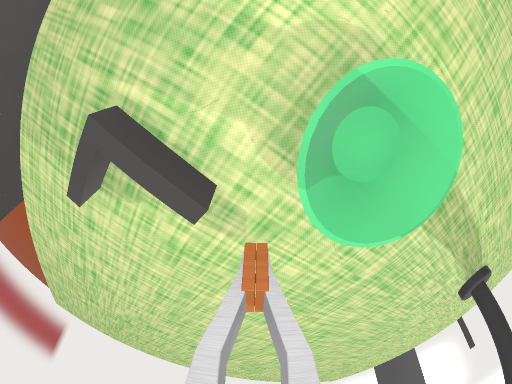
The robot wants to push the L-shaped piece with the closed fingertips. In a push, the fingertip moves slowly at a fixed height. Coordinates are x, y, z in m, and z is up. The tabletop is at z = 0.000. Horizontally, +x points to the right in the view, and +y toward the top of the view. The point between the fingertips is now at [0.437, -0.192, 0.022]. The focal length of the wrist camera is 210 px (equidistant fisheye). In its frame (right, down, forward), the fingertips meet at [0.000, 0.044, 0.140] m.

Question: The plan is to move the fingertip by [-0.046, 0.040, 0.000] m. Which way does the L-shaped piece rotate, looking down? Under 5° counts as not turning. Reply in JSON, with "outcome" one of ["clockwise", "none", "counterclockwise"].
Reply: {"outcome": "none"}

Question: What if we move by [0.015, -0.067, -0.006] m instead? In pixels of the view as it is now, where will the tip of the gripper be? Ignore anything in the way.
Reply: [271, 297]
